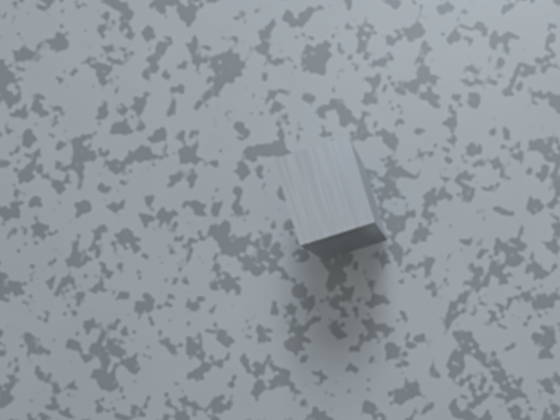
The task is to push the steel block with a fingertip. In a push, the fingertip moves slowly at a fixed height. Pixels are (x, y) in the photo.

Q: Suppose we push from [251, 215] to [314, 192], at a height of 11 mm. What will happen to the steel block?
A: It slides, and turns clockwise by about 20° (seen from above).
